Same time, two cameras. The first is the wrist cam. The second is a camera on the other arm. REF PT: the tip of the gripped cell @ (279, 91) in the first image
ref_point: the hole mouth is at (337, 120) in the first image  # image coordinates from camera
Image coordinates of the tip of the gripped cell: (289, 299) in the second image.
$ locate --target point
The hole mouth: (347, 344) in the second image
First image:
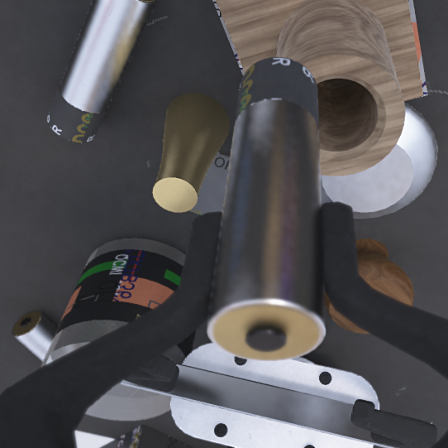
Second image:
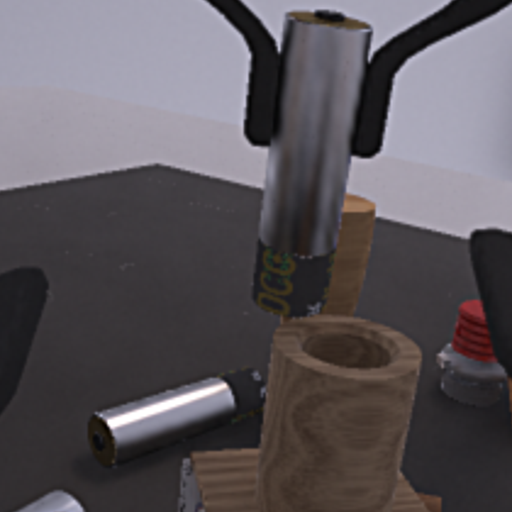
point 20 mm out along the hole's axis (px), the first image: (341, 164)
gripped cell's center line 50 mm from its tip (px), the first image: (270, 258)
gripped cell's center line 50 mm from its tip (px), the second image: (318, 93)
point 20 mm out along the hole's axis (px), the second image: (360, 263)
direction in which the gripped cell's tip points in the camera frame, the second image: [-0.14, 0.88, 0.46]
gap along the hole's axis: 5 mm
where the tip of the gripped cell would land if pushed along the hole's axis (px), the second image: (286, 320)
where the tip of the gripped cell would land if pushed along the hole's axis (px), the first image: (280, 81)

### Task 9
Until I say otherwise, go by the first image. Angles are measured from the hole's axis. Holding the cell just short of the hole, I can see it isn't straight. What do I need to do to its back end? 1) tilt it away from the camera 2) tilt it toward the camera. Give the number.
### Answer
2

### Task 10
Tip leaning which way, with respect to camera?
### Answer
Toward the camera.

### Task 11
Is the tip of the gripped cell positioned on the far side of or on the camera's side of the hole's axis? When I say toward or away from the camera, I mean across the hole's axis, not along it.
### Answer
camera's side

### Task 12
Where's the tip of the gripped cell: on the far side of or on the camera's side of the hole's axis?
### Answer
camera's side

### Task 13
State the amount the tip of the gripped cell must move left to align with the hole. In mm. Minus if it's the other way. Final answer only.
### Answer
-14

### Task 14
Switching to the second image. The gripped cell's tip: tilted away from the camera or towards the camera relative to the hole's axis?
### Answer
away

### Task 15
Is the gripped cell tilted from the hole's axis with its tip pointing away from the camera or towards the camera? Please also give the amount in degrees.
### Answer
away, 7°
